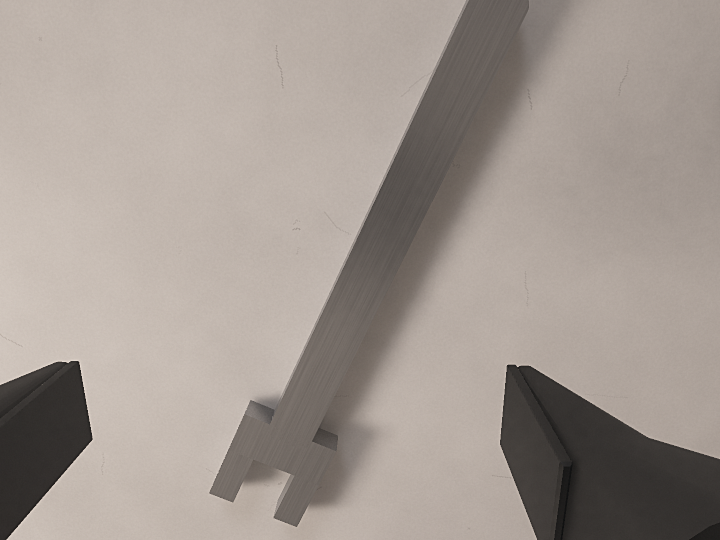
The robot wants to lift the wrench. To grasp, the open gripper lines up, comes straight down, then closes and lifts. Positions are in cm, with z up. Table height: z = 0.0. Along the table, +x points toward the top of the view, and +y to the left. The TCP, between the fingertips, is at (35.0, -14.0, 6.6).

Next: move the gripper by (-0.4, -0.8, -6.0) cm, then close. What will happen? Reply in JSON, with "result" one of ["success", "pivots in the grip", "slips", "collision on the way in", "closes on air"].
{"result": "success"}

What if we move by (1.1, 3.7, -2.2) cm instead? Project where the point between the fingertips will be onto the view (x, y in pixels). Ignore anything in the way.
(144, 307)

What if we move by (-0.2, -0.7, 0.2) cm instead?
(330, 419)

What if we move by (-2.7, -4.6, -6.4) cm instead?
(466, 370)

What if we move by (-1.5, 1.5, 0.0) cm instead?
(222, 467)

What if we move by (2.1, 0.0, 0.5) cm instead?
(284, 310)

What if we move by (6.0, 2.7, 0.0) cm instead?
(108, 66)

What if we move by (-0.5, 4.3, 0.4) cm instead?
(65, 434)
